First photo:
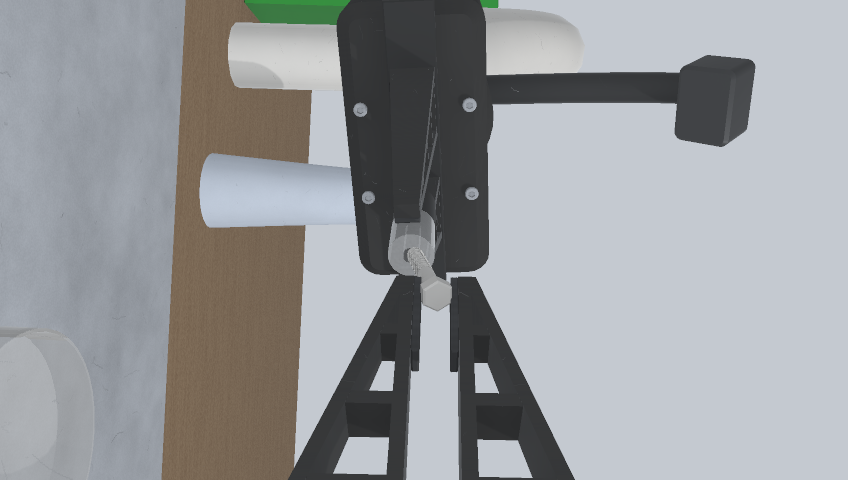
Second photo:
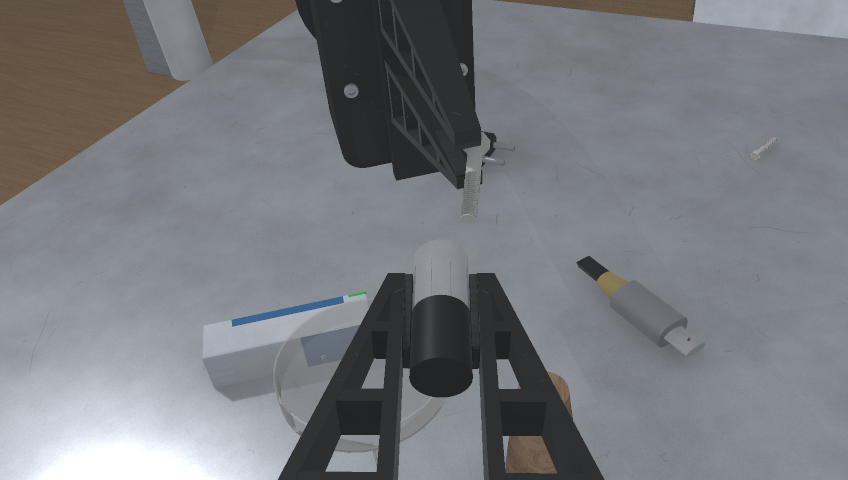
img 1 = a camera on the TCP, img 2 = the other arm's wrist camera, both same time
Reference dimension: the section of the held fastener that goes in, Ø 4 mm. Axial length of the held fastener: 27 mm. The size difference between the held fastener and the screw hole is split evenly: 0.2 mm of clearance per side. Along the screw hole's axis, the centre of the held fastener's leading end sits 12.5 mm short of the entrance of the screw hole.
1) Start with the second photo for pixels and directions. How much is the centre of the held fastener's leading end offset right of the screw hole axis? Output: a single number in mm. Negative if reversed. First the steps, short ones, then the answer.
Tip at (468, 219), screw hole at (441, 259)
Gap along the axis ≈ 12.5 mm
Pushed straight in, it lands at (470, 254)
Its miss has a component of 29.1 px right
Scale that way ≈ 4.38 px/mm
Offset = 29.1 / 4.38 = 6.6 mm
Answer: +6.6
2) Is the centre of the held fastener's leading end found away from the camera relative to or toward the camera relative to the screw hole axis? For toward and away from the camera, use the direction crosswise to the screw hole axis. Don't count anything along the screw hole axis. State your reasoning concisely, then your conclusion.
The second photo: tip at (468, 219), screw hole at (441, 259)
The first photo: tip at (414, 254), screw hole at (411, 255)
Let g be the gap along the axis, d the offset away from the second photo's camera, and s the offset to the right in the second photo
s ≈ 6.6 mm
In the second photo it looks 9.7 mm out along the axis: 0.68 g - 0.74 d + 0.02 s = 9.7
In the first photo it looks 0.8 mm across the axis (right is positive): -0.99 d - 0.1 s = 0.8
Solving: g = 12.5 mm, d = -1.5 mm
Answer: Toward
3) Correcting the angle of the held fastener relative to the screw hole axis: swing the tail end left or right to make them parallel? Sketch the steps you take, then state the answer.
Tip at (468, 219)
20 mm back along its center line: (474, 158)
If it were straight, that would be at (466, 170)
The difference has a component of 8.4 px right
At about 3.87 px/mm, that's 8.4 / 3.87 = 2.2 mm
Its tail end leans asin(2.2 / 20) = 6° that way, so its tip points left
Answer: Left
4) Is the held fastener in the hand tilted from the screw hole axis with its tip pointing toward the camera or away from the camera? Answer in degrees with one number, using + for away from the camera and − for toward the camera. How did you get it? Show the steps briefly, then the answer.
Tip at (468, 219)
20 mm back along its center line: (474, 158)
If it were straight, that would be at (466, 170)
The difference has a component of 14.1 px toward the camera
At about 3.18 px/mm, that's 14.1 / 3.18 = 4.4 mm
Its tail end leans asin(4.4 / 20) = 13° that way, so its tip points away from the camera
Answer: +13
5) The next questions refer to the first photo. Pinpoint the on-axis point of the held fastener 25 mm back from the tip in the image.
(436, 293)
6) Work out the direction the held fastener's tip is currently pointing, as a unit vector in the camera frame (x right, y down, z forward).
[-0.20, -0.32, 0.93]
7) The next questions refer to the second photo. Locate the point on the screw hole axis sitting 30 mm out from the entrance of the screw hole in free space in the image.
(441, 182)
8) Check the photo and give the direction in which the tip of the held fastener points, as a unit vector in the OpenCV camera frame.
[-0.12, 0.80, -0.58]
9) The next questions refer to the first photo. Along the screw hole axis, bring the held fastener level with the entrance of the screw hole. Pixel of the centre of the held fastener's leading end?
(416, 232)
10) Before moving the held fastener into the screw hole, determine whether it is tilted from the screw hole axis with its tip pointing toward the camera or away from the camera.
Away
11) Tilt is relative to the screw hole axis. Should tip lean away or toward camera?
toward
